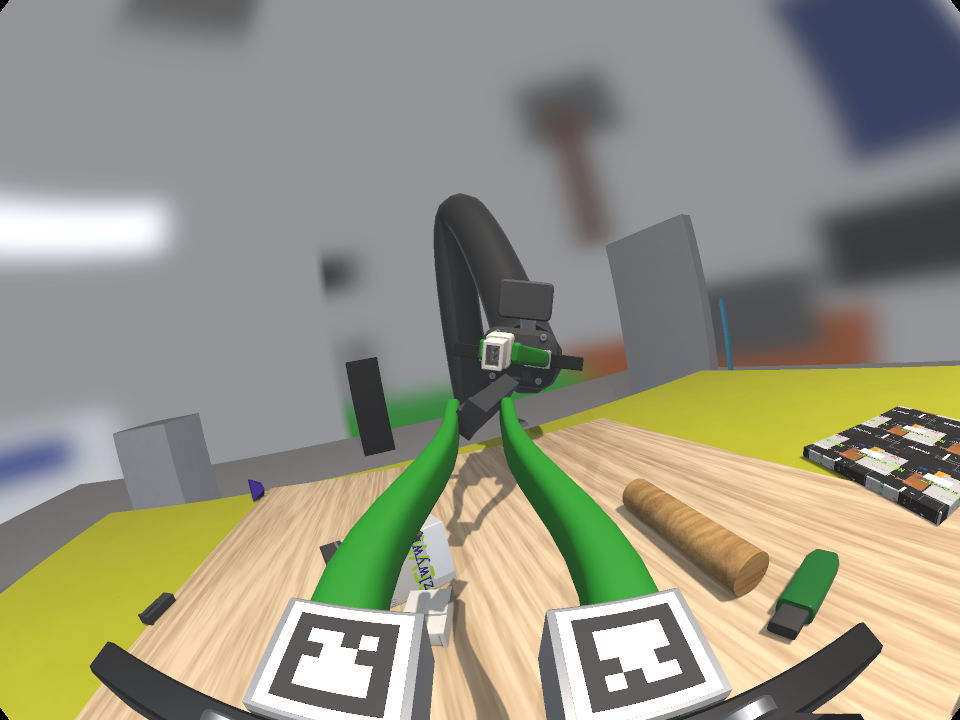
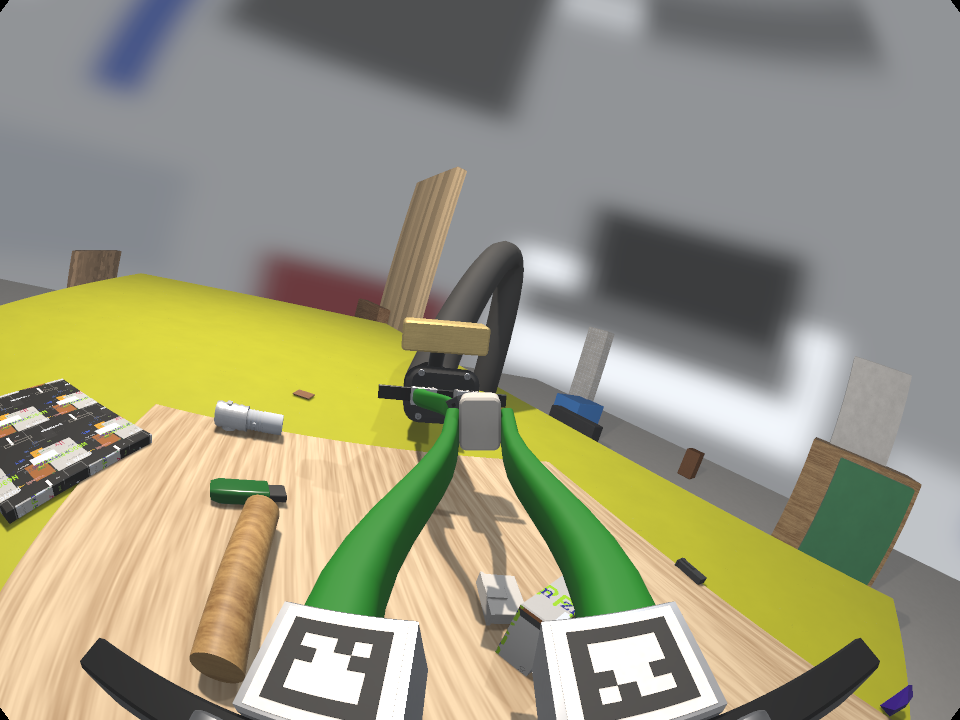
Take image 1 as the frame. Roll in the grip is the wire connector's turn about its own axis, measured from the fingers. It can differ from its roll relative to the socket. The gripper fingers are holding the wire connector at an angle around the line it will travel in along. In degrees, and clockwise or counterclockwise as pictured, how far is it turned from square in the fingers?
30 degrees, clockwise
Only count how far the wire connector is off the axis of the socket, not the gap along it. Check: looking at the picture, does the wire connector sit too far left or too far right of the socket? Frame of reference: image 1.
Too far right
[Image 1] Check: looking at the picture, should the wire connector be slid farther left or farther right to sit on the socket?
Farther left
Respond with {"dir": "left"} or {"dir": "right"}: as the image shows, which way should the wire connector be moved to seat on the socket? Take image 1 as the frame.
{"dir": "left"}
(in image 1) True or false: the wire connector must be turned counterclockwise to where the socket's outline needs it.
True
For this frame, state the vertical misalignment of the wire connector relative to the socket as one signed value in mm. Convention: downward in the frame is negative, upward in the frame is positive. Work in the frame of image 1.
-5.5 mm
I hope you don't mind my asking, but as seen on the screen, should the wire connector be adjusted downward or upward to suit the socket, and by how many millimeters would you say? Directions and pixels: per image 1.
Upward, 5.5 mm
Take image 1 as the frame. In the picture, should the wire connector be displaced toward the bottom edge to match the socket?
No
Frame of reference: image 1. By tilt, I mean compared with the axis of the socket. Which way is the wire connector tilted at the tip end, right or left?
Right
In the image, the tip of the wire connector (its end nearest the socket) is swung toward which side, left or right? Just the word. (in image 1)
right
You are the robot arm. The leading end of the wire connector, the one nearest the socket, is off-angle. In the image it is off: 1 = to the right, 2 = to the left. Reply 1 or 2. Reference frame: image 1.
1
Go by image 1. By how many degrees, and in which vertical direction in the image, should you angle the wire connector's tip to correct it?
3° down
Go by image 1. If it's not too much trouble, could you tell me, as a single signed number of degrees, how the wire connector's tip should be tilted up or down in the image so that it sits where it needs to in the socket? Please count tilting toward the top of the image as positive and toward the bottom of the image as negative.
-3°
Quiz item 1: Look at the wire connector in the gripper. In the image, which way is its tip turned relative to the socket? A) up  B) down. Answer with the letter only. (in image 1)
A
